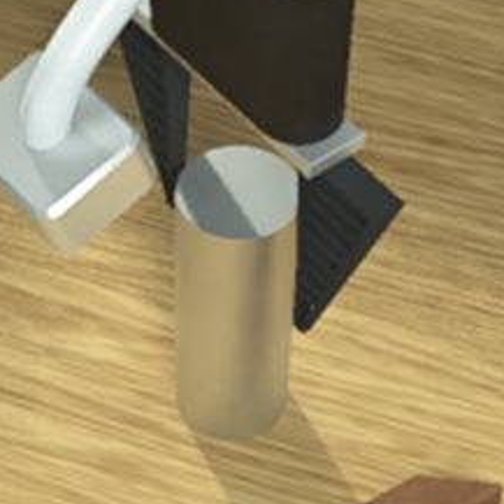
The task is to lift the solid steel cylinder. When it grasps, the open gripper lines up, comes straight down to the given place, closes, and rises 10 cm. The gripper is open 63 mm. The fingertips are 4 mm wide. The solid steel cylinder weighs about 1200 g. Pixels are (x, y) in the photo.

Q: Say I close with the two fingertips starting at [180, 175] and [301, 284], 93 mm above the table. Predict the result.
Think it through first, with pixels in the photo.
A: Way in: clear.
The fingers overlap it by 18 mm from their tips.
Width at the pads: 41 mm
Once gripped, the pads press on it head-on.
Weight: about 1200 g
Center of mass: [234, 300], 2 mm horizontally from the middle of where it's gripped
The pads can hold that.
Answer: It's held firmly, and lifts cleanly.
